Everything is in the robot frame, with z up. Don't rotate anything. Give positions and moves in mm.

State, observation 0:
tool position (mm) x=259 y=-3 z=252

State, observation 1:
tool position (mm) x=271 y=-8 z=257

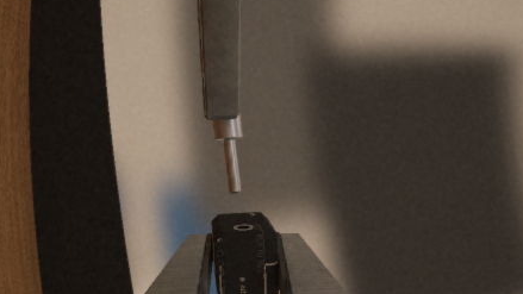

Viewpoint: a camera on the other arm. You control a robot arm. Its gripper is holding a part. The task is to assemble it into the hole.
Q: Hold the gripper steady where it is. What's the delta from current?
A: x=0 y=0 z=0
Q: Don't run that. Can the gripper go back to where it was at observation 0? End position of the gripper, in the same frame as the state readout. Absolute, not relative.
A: x=259 y=-3 z=252
